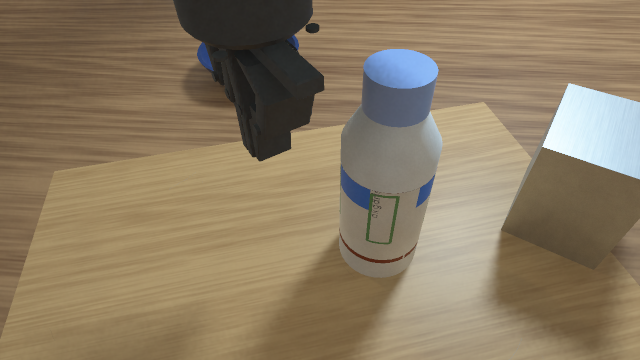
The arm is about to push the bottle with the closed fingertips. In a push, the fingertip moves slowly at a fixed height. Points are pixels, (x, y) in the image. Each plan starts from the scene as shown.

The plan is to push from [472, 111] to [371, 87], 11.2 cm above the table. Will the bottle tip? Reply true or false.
true

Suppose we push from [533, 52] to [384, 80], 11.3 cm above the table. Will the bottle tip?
Yes.
